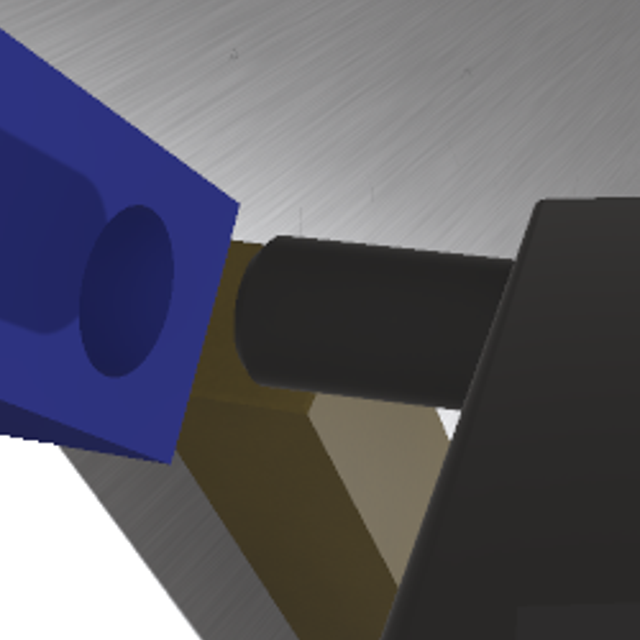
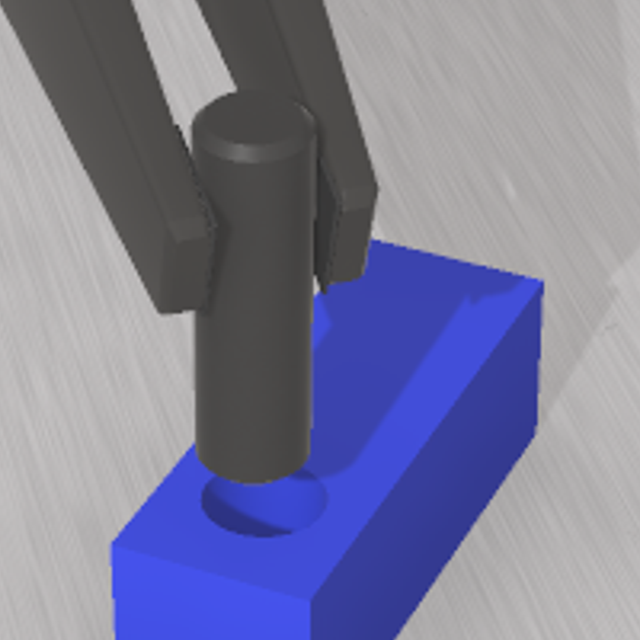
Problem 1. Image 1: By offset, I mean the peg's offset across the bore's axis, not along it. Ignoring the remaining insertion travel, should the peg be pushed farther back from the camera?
No.

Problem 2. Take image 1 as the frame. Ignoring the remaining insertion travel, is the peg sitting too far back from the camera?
Yes.

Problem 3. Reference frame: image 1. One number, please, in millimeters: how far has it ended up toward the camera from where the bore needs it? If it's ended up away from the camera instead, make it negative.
-5.3 mm

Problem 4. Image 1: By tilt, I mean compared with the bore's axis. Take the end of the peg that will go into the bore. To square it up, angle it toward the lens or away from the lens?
Away from the lens
